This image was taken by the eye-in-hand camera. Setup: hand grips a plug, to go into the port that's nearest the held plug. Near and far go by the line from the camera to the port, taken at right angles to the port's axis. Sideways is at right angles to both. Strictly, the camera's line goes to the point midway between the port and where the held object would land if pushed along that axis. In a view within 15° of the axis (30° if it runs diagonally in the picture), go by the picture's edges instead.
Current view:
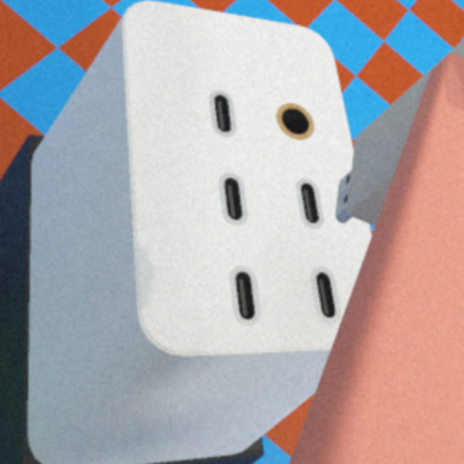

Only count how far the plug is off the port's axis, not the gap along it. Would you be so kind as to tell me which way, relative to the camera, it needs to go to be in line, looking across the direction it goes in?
Toward the camera
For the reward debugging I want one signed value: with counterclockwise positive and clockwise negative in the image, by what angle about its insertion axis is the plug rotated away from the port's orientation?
-17.4°
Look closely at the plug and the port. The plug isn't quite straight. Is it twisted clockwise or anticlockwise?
clockwise
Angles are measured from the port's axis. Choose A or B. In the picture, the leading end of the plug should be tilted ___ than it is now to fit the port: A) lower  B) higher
A
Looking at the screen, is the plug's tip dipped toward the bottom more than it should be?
No
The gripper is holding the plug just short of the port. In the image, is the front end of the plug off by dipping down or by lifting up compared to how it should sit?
up
